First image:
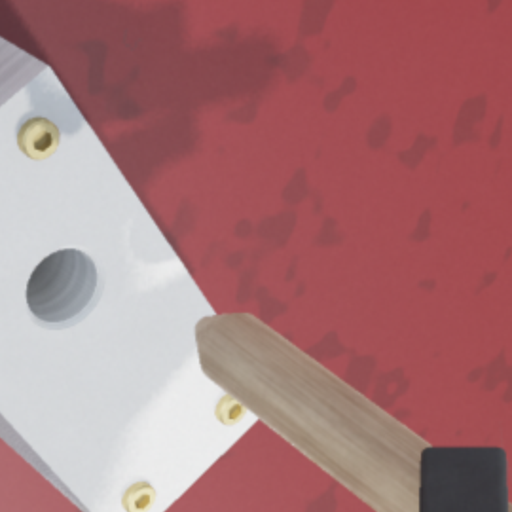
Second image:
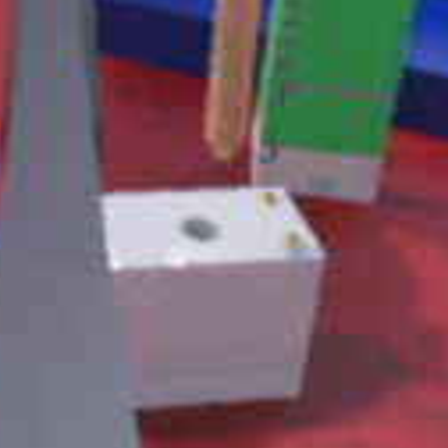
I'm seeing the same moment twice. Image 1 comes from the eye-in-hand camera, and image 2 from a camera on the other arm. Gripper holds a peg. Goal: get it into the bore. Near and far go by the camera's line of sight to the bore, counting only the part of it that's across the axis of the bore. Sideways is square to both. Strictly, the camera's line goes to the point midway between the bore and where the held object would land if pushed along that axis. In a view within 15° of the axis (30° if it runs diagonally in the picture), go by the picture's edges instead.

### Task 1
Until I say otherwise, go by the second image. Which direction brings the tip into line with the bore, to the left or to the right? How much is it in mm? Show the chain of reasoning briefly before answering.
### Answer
Tip at (223, 157), bore at (202, 227)
Gap along the axis ≈ 20.6 mm
Pushed straight in, it lands at (211, 242)
Its miss has a component of 11.0 px to the right
Scale that way ≈ 4.76 px/mm
Offset = 11.0 / 4.76 = 2.3 mm
So: Left, 2.3 mm
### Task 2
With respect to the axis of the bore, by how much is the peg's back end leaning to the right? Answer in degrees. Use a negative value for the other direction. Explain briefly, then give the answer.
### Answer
Tip at (223, 157)
30 mm back along its center line: (236, 21)
If it were straight, that would be at (243, 22)
The difference has a component of 6.7 px to the left
At about 5.26 px/mm, that's 6.7 / 5.26 = 1.3 mm
Its back end leans asin(1.3 / 30) = 2° that way, so its tip points to the right
So: -2
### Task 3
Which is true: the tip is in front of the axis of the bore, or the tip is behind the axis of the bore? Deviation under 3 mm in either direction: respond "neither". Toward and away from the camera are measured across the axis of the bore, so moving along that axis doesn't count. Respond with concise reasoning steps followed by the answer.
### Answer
The second image: tip at (223, 157), bore at (202, 227)
The first image: tip at (204, 326), bore at (65, 287)
Let g be the gap along the axis, d the offset away from the second image's camera, and s the offset to the right in the second image
s ≈ 2.3 mm
In the second image it looks 14.7 mm out along the axis: 0.84 g + 0.54 d = 14.7
In the first image it looks -5.5 mm across the axis (down is positive): 0.84 d - 0.54 s = -5.5
Solving: g = 20.8 mm, d = -5.1 mm
So: In front
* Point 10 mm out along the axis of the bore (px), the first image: (113, 323)
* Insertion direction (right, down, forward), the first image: [-0.68, -0.43, 0.60]
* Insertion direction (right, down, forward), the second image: [-0.06, 0.87, 0.48]
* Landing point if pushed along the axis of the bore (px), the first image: (99, 253)
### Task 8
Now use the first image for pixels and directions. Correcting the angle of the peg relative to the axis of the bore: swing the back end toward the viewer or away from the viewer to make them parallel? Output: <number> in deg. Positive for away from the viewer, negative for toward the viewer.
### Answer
-2
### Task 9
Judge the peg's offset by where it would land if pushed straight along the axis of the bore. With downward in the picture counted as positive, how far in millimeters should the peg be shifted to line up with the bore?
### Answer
+5.5 mm
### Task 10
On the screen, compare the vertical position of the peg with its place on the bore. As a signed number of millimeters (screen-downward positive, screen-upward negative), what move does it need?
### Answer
+5.5 mm
